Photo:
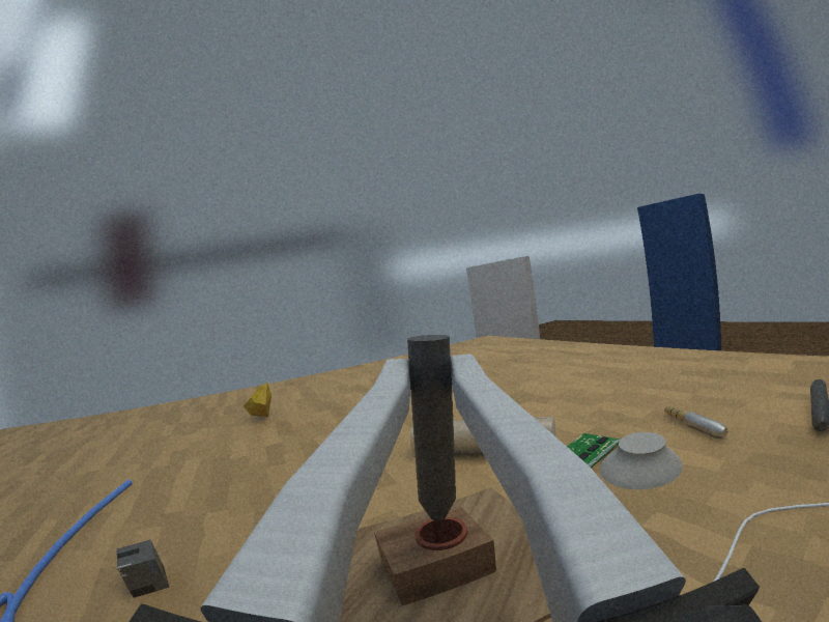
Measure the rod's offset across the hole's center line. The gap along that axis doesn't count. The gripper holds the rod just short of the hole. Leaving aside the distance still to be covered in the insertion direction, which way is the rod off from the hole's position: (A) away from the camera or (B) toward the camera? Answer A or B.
B

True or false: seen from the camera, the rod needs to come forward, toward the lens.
False

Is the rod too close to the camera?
Yes.

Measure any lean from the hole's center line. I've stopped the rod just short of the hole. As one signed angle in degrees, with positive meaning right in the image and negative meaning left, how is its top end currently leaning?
5°
